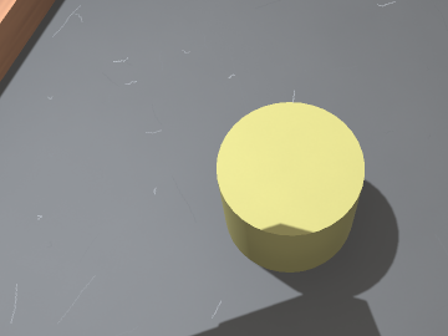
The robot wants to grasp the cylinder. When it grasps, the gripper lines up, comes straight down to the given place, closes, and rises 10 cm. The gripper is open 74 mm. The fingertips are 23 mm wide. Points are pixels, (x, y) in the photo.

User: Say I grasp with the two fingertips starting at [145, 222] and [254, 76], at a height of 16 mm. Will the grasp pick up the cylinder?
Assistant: No.
